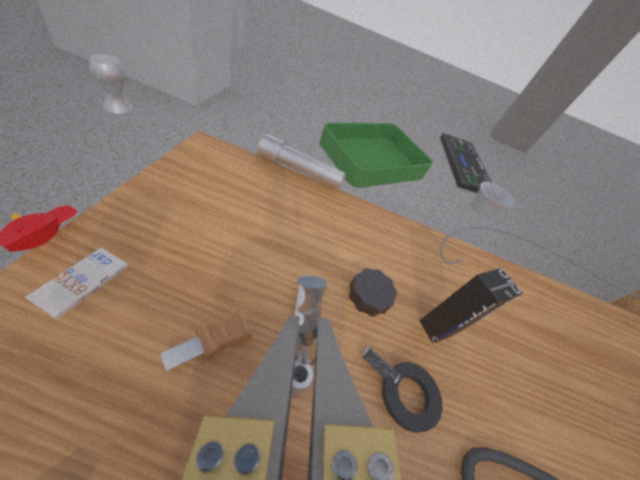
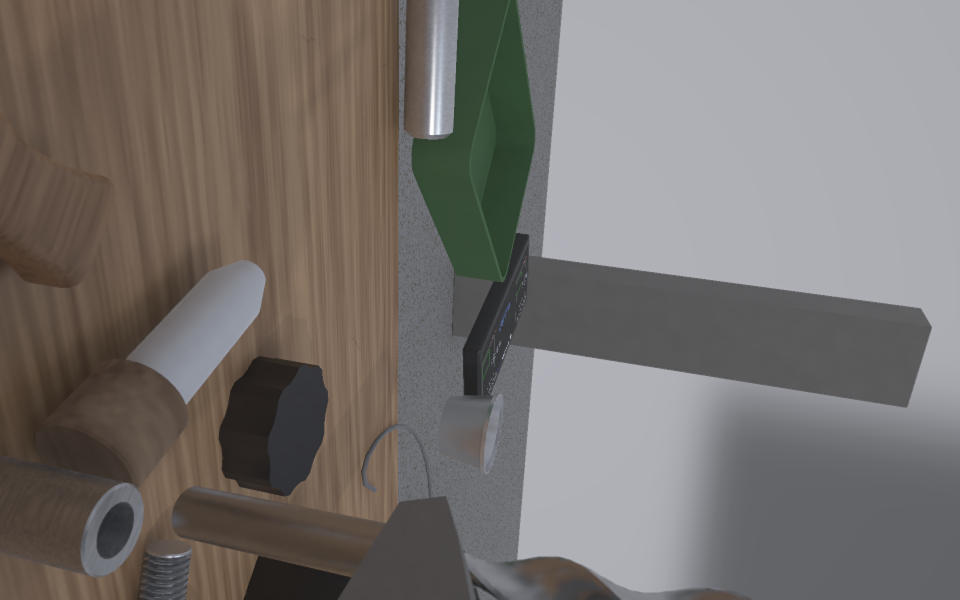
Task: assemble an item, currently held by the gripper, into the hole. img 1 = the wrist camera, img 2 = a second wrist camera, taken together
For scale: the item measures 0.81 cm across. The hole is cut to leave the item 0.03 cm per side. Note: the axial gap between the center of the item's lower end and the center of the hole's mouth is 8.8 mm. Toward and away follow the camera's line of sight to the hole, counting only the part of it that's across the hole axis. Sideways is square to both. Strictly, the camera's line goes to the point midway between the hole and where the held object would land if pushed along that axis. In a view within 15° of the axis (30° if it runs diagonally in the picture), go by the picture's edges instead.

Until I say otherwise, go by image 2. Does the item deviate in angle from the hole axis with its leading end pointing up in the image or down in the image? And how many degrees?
0°
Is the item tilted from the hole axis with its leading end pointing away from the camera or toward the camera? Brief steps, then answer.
If it were straight, the item would be seen about 61° from end-on
It's seen about 48° from end-on
Its back end leans 61 - 48 = 13° toward the camera, so its leading end points away from the camera
So: away
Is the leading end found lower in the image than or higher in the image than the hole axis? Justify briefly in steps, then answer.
Leading end at x=186, y=511, hole at x=115, y=530
Gap along the axis ≈ 8.8 mm
Pushed straight in, it lands at x=138, y=500
Its miss has a component of 34.5 px up in the image
Scale that way ≈ 6.75 px/mm
Offset = 34.5 / 6.75 = 5.1 mm
So: higher
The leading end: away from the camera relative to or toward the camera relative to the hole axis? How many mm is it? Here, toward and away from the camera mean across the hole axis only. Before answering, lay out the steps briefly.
Image 2: leading end at x=186, y=511, hole at x=115, y=530
Image 1: leading end at x=305, y=356, hole at x=300, y=373
Let g be the gap along the axis, d the offset away from image 2's camera, and s the offset downward in image 2
s ≈ -5.1 mm
In image 2 it looks 9.1 mm out along the axis: 0.84 g + 0.54 d + 0.01 s = 9.1
In image 1 it looks 7.7 mm out along the axis: 0.31 g + 0.85 d - 0.41 s = 7.7
Solving: g = 8.7 mm, d = 3.4 mm
So: away, 3.4 mm
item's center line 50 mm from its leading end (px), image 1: x=308, y=327
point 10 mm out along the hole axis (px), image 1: x=304, y=368
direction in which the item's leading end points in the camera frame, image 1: [-0.07, 0.57, 0.82]
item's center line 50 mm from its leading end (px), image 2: x=471, y=571
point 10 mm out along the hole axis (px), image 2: x=172, y=543
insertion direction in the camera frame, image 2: [-0.97, -0.14, 0.21]
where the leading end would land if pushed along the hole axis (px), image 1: x=301, y=362
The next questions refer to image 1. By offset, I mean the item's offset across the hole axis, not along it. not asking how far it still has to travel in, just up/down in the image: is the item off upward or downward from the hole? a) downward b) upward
b
